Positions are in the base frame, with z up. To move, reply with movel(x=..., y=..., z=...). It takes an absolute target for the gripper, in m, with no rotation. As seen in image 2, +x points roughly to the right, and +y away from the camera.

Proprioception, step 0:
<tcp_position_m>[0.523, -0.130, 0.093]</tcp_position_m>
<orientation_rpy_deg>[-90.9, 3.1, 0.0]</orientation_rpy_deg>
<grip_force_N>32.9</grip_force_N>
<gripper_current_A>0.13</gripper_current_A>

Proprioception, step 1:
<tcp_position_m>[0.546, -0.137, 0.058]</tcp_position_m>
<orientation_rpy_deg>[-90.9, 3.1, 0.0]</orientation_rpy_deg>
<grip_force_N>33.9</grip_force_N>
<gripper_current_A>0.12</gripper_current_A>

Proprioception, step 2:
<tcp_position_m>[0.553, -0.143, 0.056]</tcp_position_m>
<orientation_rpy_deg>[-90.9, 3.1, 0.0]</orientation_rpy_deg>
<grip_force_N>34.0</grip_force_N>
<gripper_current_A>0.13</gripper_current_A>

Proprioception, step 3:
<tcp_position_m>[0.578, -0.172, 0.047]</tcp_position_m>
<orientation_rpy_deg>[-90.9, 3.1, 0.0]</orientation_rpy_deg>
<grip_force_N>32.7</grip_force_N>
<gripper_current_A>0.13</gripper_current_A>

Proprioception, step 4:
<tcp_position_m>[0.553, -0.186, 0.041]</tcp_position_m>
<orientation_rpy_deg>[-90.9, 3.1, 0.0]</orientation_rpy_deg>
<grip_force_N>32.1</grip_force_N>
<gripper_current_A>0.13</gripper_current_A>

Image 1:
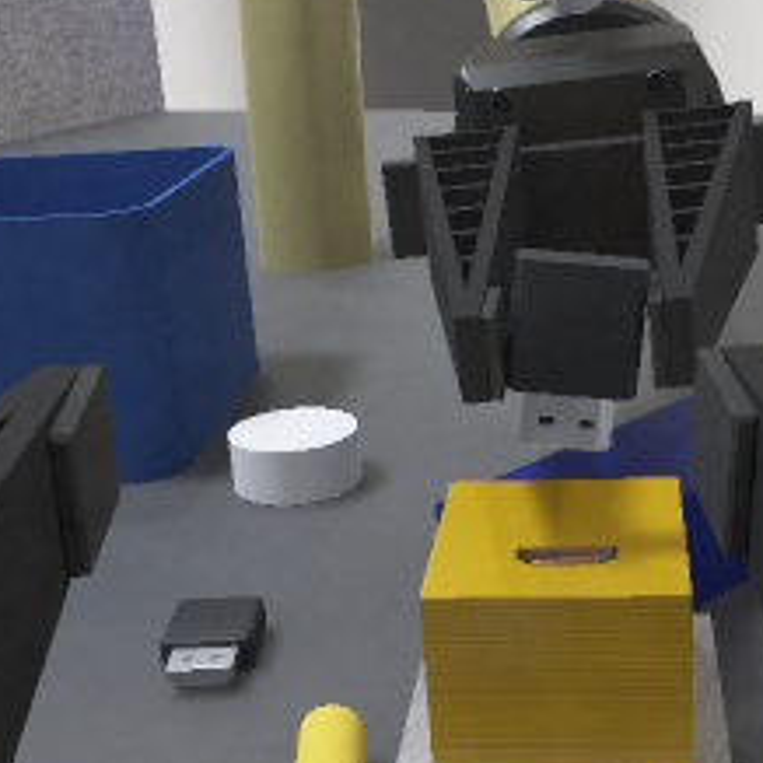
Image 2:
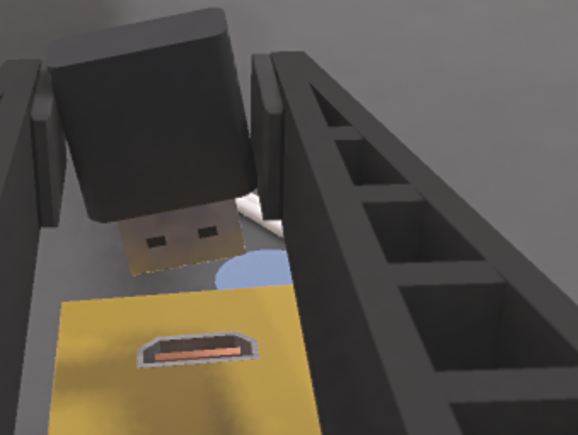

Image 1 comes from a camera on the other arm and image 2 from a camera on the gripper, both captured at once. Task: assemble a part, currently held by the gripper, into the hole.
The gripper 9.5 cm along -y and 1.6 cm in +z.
movel(x=0.553, y=-0.281, z=0.057)
